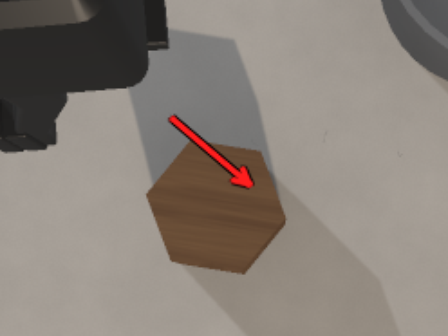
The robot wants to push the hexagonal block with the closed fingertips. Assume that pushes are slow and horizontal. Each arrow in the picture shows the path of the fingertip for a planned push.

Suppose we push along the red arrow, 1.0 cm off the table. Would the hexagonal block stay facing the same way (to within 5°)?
No
